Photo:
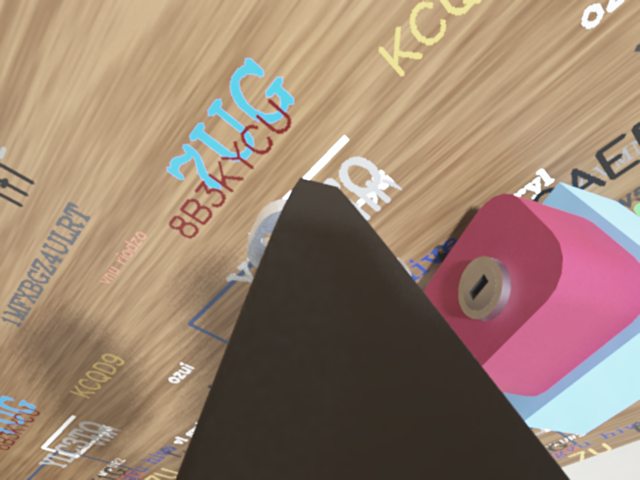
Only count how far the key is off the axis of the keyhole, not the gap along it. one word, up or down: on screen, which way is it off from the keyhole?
down

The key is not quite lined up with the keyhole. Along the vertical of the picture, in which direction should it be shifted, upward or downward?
Upward

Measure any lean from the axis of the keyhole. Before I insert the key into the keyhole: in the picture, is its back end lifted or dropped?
Lifted

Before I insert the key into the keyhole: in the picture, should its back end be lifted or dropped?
Dropped

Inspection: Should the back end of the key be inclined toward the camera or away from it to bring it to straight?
The back end should be inclined 11° away from the camera.

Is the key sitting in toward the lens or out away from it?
in
